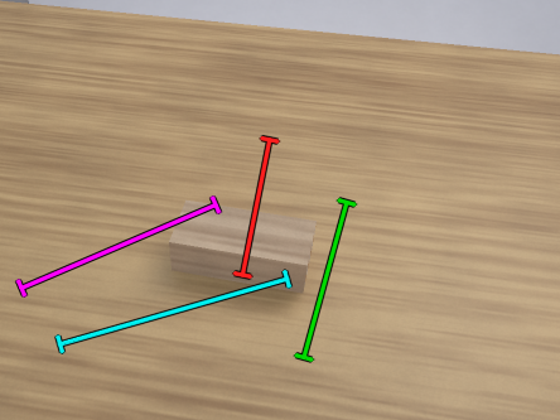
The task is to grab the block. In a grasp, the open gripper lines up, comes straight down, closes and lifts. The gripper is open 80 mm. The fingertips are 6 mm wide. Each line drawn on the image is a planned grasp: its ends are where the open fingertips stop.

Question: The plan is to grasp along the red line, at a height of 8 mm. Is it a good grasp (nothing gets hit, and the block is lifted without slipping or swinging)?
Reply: Yes
